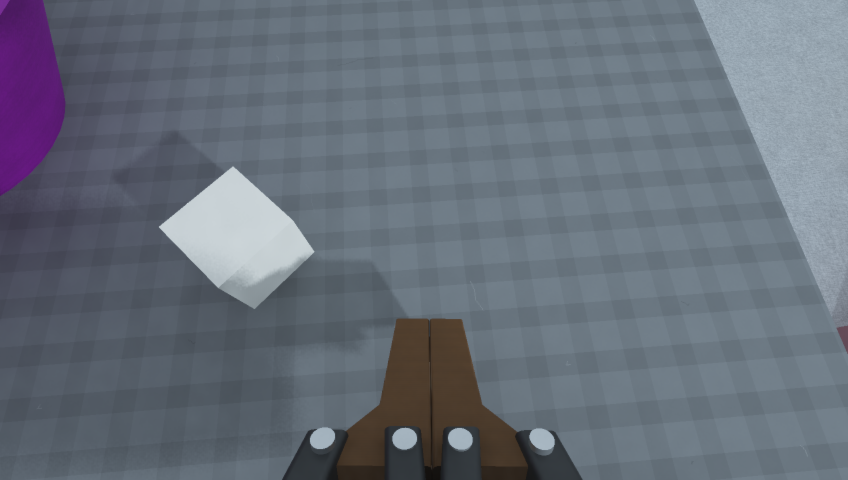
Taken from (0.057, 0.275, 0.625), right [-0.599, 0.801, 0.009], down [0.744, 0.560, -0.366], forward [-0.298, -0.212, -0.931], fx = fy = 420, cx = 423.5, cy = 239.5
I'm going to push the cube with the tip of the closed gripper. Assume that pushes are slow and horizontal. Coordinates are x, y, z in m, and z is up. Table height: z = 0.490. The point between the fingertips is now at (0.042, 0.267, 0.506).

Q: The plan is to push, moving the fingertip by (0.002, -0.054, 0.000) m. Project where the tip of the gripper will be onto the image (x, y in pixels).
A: (281, 234)

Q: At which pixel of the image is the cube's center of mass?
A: (244, 240)

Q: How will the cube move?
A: It slides, and turns counterclockwise by about 25° (seen from above).

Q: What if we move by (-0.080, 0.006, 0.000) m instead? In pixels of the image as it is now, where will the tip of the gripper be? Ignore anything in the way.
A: (587, 151)

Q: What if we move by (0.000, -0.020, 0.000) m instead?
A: (373, 296)

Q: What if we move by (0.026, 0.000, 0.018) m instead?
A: (359, 424)
